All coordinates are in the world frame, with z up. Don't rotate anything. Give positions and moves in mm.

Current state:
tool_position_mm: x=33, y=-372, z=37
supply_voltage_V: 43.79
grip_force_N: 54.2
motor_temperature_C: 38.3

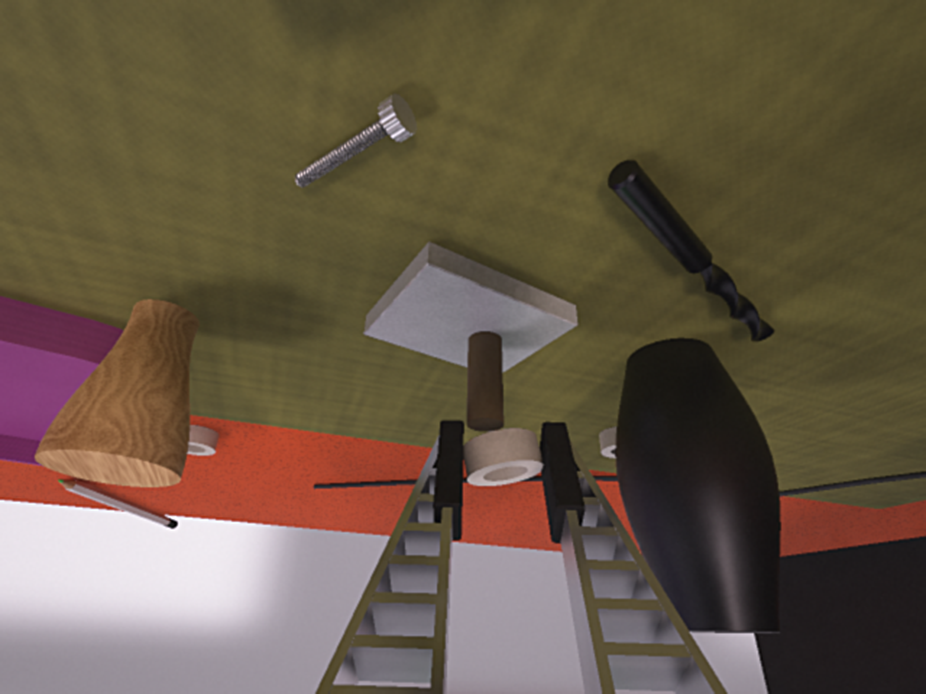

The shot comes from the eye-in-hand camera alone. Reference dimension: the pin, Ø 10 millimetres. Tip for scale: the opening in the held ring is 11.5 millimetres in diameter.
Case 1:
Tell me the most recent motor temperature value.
38.3 C

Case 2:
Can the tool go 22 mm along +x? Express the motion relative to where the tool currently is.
x=22, y=0, z=0

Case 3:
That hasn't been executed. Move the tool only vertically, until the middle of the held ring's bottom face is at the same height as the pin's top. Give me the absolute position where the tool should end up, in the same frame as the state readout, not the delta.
x=33, y=-372, z=32
